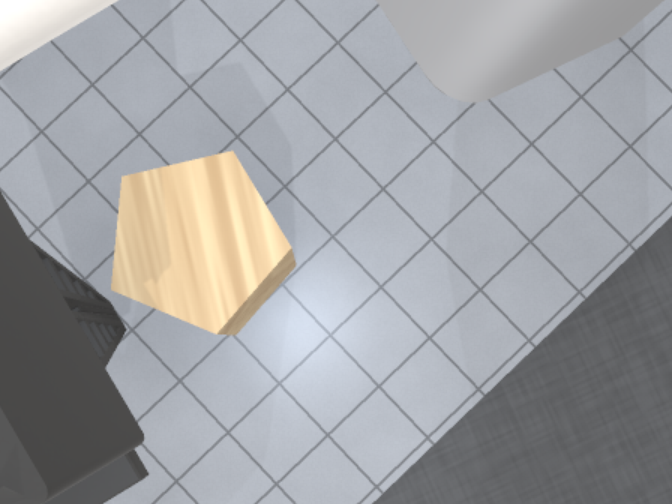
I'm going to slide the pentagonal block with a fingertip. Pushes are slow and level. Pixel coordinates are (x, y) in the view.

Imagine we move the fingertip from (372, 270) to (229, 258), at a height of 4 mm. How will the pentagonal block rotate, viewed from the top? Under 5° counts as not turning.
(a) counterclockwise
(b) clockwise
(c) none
c
